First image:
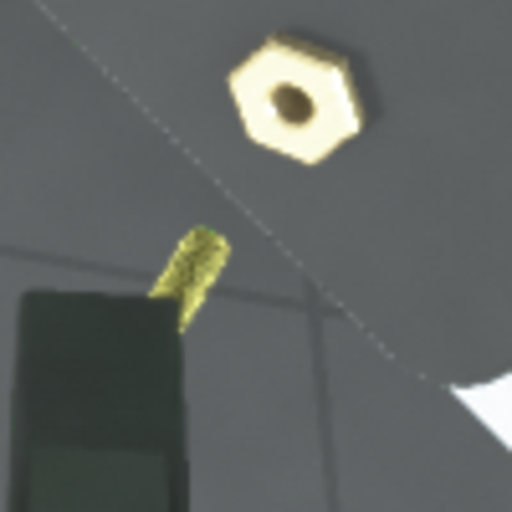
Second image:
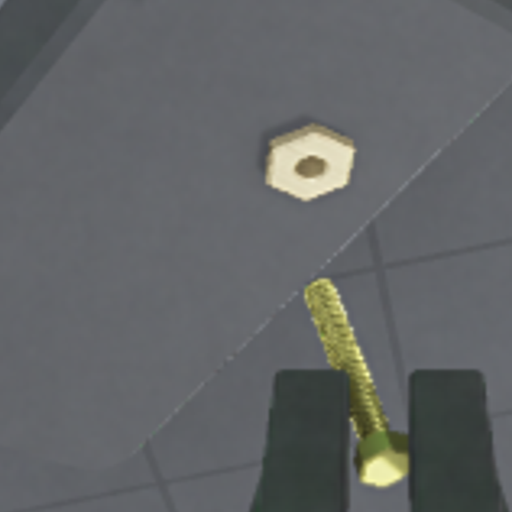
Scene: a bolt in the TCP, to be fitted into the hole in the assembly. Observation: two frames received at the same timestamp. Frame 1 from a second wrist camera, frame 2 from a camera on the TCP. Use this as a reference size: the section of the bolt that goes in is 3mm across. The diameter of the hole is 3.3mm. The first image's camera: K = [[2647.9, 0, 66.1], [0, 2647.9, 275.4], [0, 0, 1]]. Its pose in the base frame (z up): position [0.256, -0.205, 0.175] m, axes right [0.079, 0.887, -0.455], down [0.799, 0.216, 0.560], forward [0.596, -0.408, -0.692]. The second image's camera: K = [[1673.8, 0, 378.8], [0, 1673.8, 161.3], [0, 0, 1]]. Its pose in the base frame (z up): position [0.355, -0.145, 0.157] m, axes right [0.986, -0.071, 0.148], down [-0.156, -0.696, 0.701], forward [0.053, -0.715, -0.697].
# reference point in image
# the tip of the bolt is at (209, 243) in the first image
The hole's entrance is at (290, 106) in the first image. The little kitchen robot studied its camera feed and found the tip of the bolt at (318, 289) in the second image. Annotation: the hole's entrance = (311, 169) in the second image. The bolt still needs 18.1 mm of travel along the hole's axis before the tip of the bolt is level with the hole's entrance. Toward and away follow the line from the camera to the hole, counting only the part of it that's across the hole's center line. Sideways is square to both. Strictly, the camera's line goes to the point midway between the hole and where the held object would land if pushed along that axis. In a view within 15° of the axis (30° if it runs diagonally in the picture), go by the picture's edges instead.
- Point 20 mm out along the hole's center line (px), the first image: (166, 268)
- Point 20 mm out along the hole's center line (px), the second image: (336, 317)
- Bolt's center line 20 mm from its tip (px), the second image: (382, 455)
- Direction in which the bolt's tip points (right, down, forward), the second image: [-0.31, -0.67, 0.67]
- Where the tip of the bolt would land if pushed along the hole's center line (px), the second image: (296, 156)
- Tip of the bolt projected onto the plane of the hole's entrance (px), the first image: (319, 97)
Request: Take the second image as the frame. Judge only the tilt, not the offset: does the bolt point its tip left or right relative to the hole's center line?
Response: Left
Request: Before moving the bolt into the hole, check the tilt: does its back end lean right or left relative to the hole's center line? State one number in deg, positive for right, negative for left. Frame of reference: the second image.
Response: 9
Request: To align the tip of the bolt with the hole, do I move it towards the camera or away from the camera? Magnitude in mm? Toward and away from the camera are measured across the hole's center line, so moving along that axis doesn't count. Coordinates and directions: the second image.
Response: Away, 2.2 mm
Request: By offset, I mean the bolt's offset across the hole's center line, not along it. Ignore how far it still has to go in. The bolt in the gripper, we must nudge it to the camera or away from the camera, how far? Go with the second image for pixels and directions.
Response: Away from the camera, 2.2 mm.
